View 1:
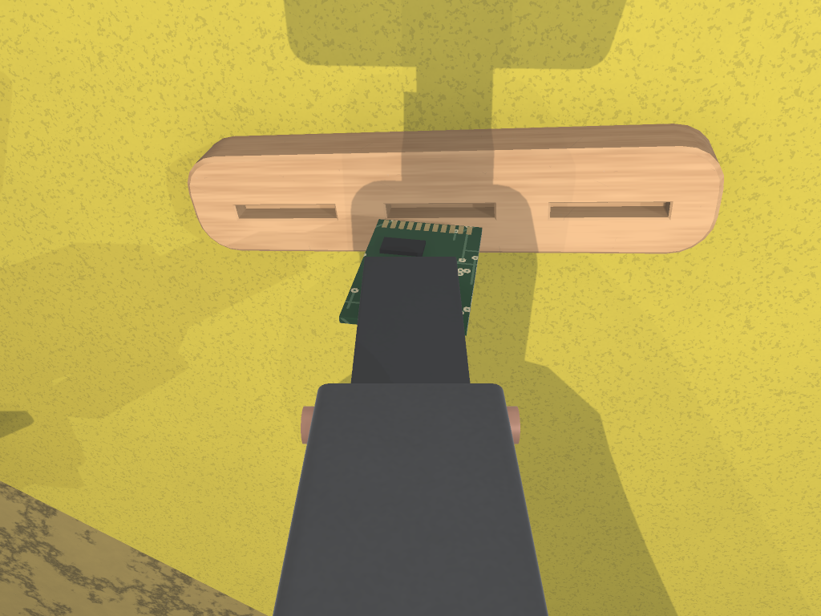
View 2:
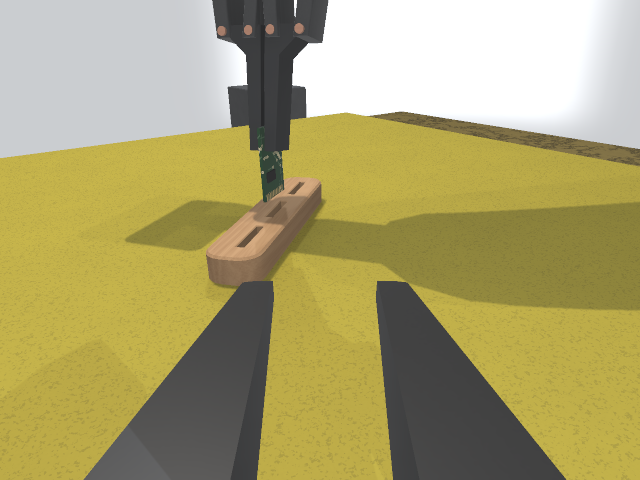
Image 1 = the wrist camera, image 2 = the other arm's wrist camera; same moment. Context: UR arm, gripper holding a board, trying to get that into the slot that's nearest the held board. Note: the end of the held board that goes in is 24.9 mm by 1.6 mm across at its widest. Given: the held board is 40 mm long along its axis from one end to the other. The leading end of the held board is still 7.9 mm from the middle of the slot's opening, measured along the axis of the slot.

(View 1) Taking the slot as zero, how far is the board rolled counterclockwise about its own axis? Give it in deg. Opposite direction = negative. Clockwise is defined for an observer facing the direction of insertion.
-6
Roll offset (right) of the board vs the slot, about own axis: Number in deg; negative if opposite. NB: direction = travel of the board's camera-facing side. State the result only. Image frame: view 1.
6
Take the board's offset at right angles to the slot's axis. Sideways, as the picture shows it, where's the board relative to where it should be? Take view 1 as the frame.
Too far left
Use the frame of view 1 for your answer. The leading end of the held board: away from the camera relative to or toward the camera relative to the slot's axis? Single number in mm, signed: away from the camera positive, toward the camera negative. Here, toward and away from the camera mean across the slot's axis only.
-0.3
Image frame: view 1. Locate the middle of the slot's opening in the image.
(439, 211)
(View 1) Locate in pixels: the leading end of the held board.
(430, 225)
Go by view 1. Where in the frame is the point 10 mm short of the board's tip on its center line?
(424, 247)
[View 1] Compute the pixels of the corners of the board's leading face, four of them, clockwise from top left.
(379, 218), (482, 227), (481, 232), (379, 224)
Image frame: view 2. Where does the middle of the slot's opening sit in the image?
(276, 208)
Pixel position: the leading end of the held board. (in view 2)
(274, 195)
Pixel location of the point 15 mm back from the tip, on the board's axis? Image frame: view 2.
(272, 169)
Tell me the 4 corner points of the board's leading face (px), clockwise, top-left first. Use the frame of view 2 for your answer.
(263, 202), (281, 189), (284, 189), (266, 202)
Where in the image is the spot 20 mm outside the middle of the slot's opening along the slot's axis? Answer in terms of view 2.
(274, 174)
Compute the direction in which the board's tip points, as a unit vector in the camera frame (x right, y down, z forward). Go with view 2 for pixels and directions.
[0.03, 0.92, 0.40]
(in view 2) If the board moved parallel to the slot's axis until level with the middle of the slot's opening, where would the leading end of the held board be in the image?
(275, 208)
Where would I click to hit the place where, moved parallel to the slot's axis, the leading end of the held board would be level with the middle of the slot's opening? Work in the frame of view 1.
(434, 209)
